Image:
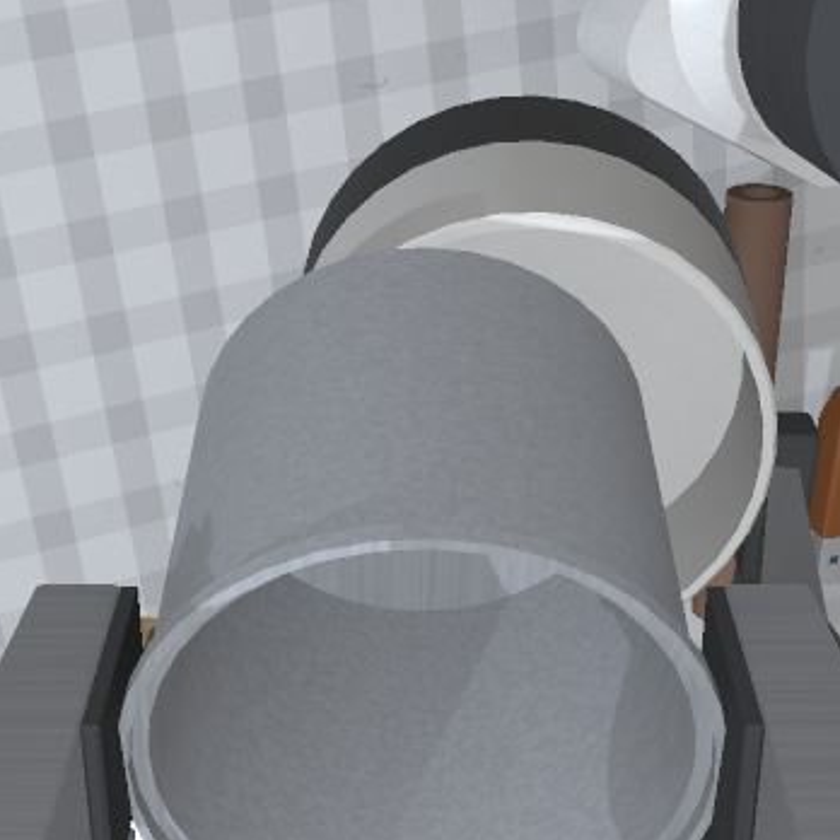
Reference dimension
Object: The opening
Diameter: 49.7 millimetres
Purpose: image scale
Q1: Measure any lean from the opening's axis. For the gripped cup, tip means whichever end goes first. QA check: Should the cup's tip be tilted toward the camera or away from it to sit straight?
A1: The tip should be tilted 8° away from the camera.
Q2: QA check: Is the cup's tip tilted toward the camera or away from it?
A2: The tip is tilted 8° toward the camera.
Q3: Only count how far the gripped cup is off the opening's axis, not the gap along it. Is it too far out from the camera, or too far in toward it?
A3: Too far in toward the camera, 3 mm.
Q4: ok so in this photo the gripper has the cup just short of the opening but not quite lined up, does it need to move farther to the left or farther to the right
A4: farther to the right
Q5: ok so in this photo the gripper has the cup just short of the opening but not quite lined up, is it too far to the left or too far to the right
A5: too far to the left
